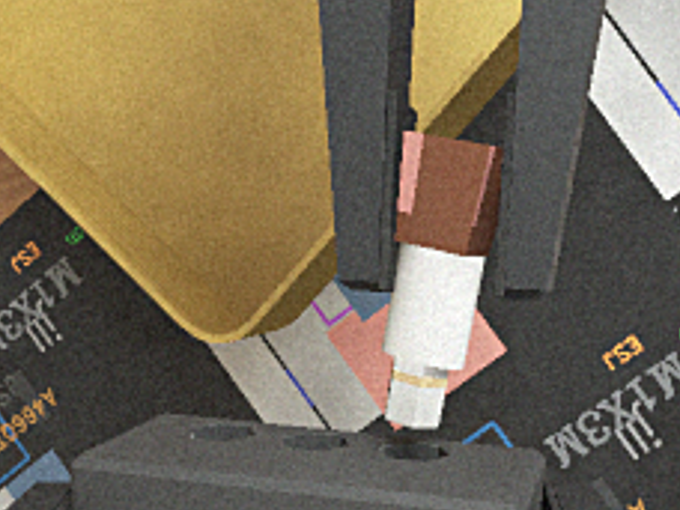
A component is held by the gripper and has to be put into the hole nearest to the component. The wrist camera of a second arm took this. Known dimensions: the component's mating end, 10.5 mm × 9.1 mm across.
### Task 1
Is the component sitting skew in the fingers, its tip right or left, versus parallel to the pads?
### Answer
left
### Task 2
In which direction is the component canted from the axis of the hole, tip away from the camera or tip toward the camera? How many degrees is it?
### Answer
away, 1°
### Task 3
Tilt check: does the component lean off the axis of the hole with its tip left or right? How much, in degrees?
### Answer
left, 8°
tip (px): x=410, y=419
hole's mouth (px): x=414, y=451
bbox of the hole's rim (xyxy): [381, 441, 448, 461]
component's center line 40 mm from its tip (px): x=454, y=183
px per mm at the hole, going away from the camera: 1.7
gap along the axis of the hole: 4.8 mm
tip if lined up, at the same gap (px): x=415, y=423
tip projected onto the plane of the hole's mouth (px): x=409, y=446
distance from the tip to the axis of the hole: 2.7 mm
